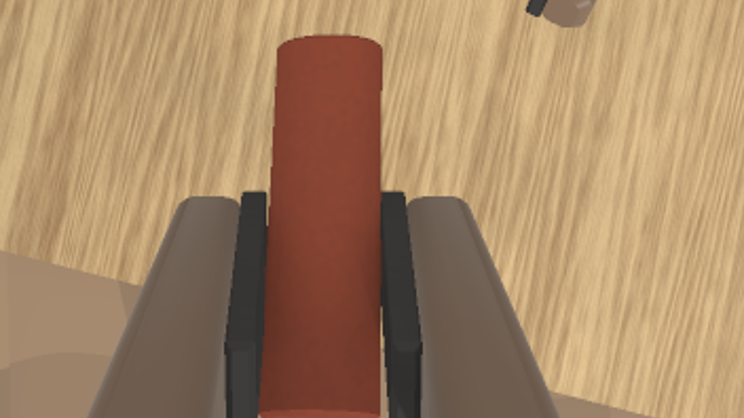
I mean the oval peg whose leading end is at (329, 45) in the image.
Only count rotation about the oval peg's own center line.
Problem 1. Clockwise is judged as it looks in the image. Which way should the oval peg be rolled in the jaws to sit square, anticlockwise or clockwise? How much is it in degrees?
9° clockwise
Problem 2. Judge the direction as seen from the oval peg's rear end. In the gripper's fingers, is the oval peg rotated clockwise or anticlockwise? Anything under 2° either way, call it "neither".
anticlockwise
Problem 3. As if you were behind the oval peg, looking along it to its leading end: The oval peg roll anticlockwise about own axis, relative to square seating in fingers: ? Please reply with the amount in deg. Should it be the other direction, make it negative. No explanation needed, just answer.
9
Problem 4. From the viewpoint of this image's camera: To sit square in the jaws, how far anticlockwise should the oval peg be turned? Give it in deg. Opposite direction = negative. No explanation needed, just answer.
-9
